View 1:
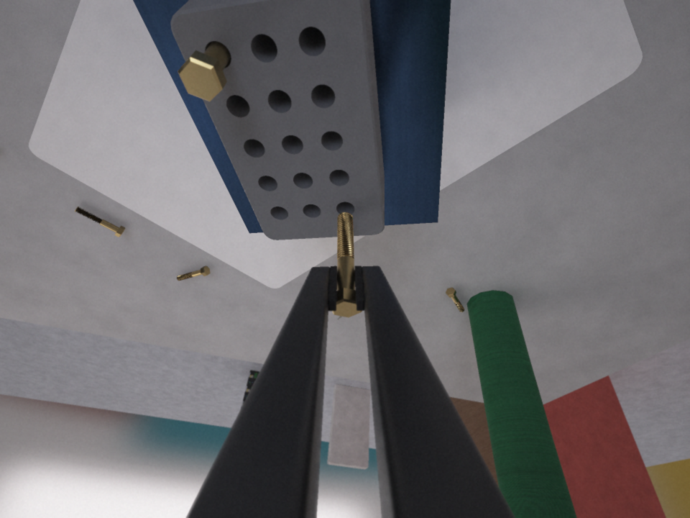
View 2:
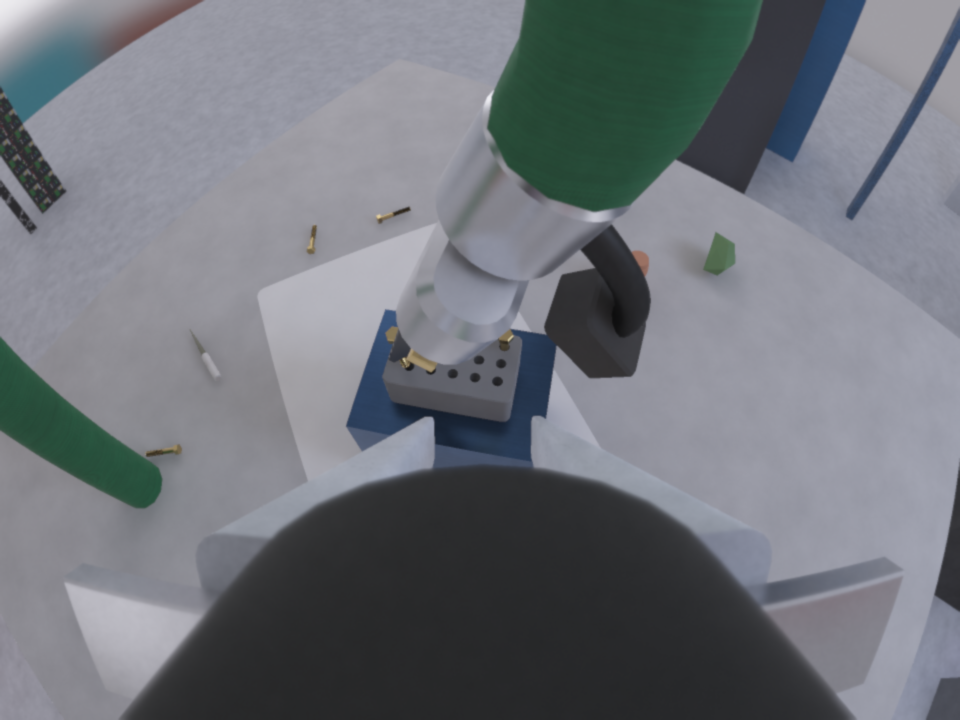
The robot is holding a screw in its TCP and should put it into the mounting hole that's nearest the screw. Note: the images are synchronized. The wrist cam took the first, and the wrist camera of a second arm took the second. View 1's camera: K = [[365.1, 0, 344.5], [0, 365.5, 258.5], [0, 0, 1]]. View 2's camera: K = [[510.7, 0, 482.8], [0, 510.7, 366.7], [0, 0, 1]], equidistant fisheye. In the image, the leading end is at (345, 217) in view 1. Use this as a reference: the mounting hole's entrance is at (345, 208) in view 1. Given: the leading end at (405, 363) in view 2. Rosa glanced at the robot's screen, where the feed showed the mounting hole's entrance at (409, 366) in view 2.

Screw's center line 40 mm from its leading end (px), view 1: (346, 307)
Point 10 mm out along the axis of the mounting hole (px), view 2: (407, 358)
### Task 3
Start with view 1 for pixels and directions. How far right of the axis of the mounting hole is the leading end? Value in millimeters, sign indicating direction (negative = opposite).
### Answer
0
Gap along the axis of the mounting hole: 2 mm
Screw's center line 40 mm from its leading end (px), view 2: (394, 334)
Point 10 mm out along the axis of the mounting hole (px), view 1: (343, 227)
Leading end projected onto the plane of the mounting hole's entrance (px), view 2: (405, 365)
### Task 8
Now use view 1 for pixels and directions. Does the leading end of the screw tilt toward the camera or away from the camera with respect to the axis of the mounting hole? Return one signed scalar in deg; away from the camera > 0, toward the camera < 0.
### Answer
0
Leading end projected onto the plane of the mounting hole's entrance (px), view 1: (345, 213)
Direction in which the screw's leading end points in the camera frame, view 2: [0.03, 0.42, 0.91]
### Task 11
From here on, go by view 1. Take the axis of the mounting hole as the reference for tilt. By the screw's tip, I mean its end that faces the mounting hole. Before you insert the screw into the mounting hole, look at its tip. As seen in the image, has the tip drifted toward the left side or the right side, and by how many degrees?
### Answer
The left side, 4 degrees
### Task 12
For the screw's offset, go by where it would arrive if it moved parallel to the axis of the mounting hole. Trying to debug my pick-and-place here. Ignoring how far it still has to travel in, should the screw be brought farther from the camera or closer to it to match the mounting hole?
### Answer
Closer
